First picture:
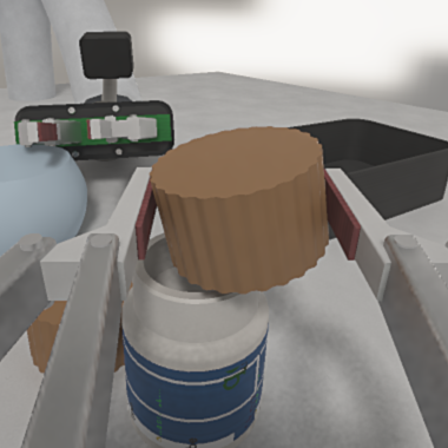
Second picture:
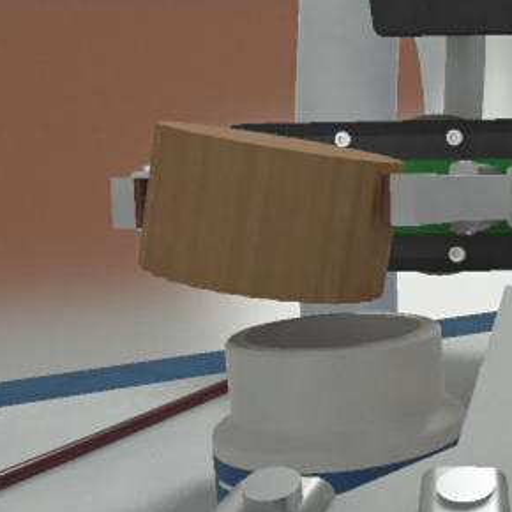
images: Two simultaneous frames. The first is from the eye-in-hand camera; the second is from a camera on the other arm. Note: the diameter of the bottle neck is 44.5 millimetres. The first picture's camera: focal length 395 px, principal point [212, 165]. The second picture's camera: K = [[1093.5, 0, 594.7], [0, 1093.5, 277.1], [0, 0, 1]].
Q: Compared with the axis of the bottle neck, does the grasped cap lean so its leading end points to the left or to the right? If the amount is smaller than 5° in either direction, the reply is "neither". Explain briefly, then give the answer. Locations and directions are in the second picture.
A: Leading end at [264, 277]
20 mm back along its center line: [277, 186]
If it were straight, that would be at [256, 184]
The difference has a component of 20.4 px to the right
At about 4.88 px/mm, that's 20.4 / 4.88 = 4.2 mm
Its top leans asin(4.2 / 20) = 12° that way, so its leading end points to the left
=> left

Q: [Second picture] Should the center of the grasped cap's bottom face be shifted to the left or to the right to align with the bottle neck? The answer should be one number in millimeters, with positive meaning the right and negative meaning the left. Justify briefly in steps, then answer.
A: Leading end at [264, 277], bottle neck at [334, 330]
Gap along the axis ≈ 10.9 mm
Pushed straight on, it lands at [268, 326]
Its miss has a component of 65.7 px to the left
Scale that way ≈ 4.83 px/mm
Offset = 65.7 / 4.83 = 13.6 mm
=> 13.6

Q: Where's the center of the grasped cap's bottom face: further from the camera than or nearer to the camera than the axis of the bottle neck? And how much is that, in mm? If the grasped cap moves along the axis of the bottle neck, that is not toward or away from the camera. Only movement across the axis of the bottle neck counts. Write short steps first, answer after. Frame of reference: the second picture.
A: The second picture: leading end at [264, 277], bottle neck at [334, 330]
The first picture: leading end at [247, 238], bottle neck at [196, 258]
Let g be the gap along the axis, d the offset away from the second picture's camera, and s the offset to the right in the second picture
s ≈ -13.6 mm
In the second picture it looks 12.6 mm out along the axis: 0.98 g + 0.18 d + 0.01 s = 12.6
In the first picture it looks 6.3 mm out along the axis: 0.83 g - 0.52 d - 0.2 s = 6.3
Solving: g = 11.0 mm, d = 10.7 mm
=> 10.7 mm further
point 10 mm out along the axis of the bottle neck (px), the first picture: [197, 232]
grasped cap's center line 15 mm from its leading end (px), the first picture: [240, 198]
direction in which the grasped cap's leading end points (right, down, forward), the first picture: [0.18, 0.90, 0.39]
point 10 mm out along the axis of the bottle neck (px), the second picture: [331, 283]
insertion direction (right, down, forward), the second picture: [0.04, 0.99, 0.15]
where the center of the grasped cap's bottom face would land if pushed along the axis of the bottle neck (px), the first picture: [245, 267]
